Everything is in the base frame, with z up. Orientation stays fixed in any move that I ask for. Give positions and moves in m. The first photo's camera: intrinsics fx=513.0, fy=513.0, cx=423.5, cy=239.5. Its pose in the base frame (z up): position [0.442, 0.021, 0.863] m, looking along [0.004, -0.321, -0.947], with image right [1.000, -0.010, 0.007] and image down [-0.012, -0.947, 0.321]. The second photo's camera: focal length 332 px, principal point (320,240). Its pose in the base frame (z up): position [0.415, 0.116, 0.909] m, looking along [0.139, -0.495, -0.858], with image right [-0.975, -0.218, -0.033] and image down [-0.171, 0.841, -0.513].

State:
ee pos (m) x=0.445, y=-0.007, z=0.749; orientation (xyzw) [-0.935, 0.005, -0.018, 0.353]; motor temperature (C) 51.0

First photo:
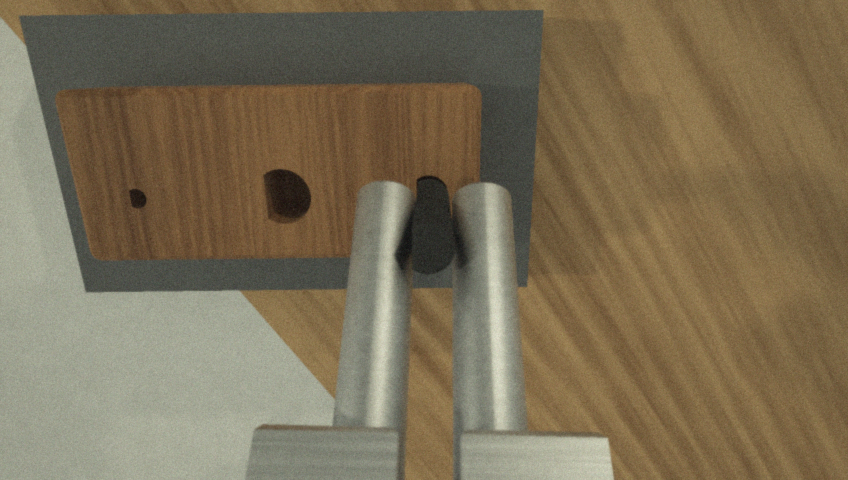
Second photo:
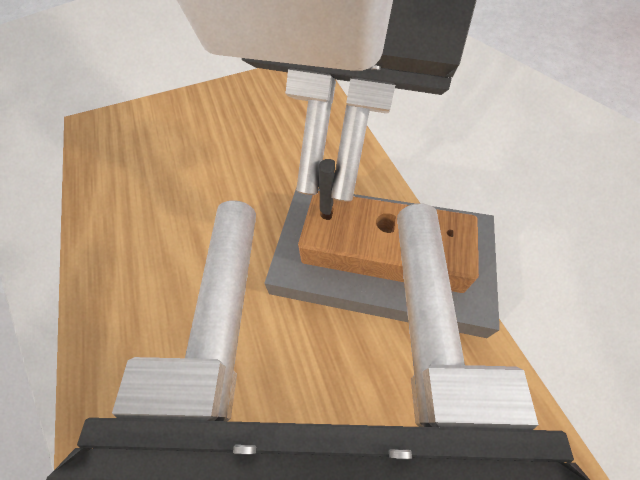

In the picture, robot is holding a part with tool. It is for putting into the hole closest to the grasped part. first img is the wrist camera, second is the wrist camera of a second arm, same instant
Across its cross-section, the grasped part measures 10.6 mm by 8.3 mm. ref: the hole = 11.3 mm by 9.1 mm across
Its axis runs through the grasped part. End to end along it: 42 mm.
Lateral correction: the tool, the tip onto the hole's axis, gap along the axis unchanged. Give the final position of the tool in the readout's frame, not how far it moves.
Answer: x=0.445, y=-0.008, z=0.749
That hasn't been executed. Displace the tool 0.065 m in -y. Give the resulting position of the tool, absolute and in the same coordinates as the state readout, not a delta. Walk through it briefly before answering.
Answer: Now at x=0.445, y=-0.007, z=0.749
Move by x=0.000, y=-0.065, z=0.000
x: 0.445 + 0.000 = 0.445
y: -0.007 - 0.065 = -0.072
z: 0.749 + 0.000 = 0.749
Final answer: x=0.445, y=-0.072, z=0.749
